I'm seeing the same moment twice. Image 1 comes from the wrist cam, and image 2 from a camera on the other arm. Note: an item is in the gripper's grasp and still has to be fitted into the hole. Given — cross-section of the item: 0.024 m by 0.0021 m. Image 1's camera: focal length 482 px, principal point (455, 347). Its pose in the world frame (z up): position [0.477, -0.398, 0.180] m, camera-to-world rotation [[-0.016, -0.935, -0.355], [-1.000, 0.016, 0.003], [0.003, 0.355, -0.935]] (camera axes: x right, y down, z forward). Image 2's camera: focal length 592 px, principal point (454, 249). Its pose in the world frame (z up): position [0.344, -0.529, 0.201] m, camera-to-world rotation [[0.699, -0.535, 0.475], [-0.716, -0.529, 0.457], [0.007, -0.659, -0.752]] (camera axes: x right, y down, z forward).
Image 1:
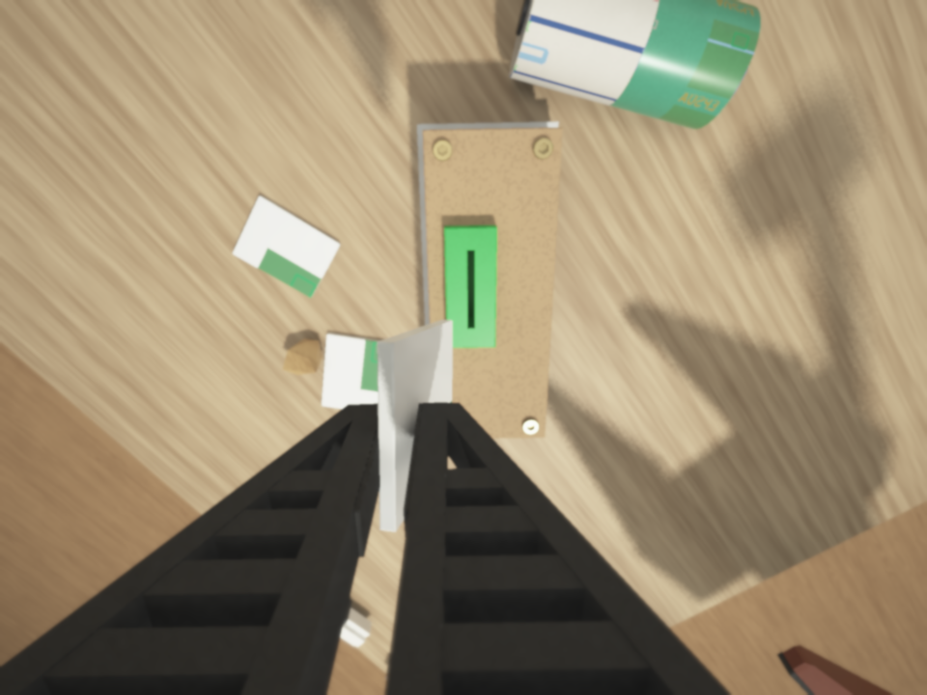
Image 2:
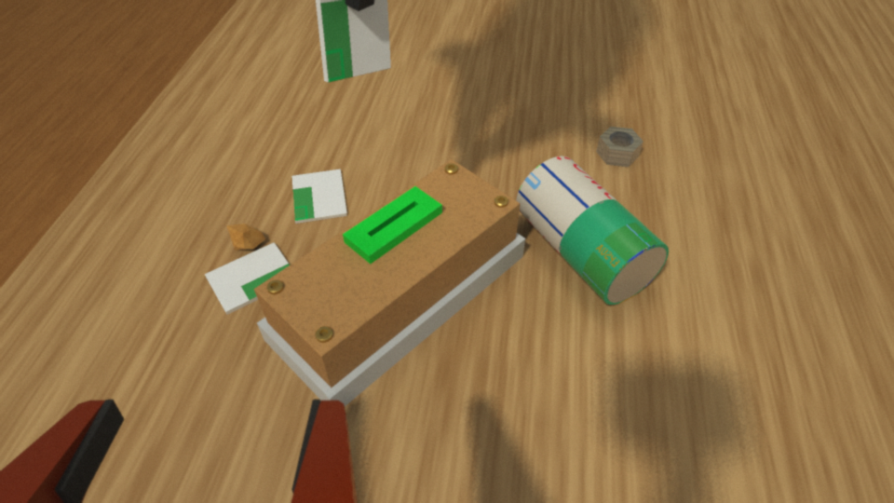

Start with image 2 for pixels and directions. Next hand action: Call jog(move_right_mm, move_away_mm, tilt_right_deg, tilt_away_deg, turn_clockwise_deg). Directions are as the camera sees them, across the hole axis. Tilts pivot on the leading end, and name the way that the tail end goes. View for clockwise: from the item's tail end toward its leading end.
jog(6.1, -3.7, -3, -18, 0)
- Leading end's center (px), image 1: (446, 384)
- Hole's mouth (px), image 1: (471, 290)
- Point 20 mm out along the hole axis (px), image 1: (473, 309)
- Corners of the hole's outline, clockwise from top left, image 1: (466, 250), (475, 249), (475, 328), (467, 328)
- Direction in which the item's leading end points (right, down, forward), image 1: [0.22, -0.14, 0.97]
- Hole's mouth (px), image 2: (393, 218)
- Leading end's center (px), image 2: (358, 74)
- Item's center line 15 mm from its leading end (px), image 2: (354, 23)
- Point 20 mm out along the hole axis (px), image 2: (389, 178)
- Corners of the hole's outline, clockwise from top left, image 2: (366, 233), (414, 200), (418, 203), (371, 236)
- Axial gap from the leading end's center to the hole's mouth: 60.3 mm
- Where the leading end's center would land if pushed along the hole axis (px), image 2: (376, 213)
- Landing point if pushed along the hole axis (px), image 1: (449, 299)
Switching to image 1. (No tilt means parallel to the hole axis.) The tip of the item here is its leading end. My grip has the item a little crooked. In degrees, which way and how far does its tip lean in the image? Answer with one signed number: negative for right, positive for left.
-13°
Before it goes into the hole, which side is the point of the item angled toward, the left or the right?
It's angled toward the right.
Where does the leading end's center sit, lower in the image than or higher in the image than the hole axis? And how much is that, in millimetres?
Lower, 2.7 mm
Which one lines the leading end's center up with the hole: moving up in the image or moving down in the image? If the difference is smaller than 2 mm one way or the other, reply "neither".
Up
